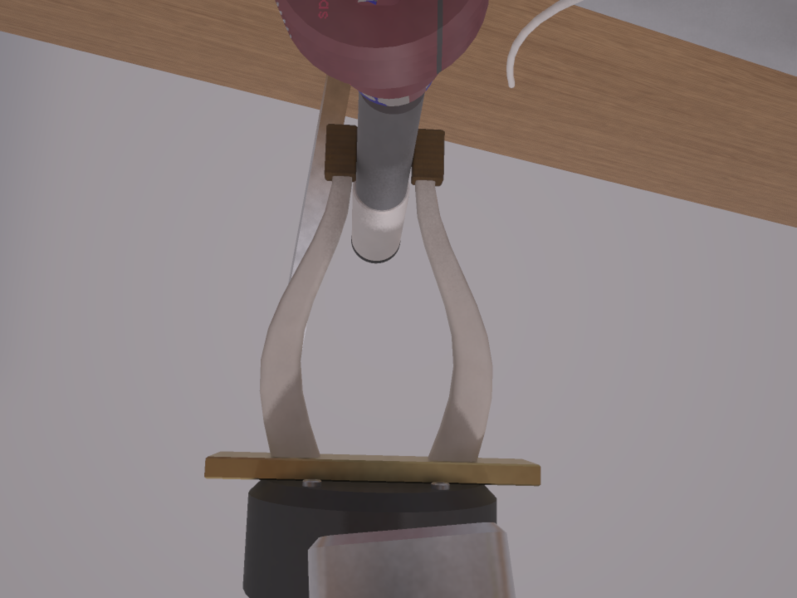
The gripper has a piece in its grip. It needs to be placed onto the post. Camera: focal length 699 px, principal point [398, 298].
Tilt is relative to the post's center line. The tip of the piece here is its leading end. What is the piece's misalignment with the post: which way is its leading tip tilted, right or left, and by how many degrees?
Right, 6 degrees
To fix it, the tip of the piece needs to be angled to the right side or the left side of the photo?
It needs to be angled to the left side.
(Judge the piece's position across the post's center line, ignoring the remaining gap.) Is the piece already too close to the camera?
Yes
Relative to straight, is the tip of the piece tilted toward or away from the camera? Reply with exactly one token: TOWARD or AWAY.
AWAY
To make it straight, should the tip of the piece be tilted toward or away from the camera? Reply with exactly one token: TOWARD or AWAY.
TOWARD
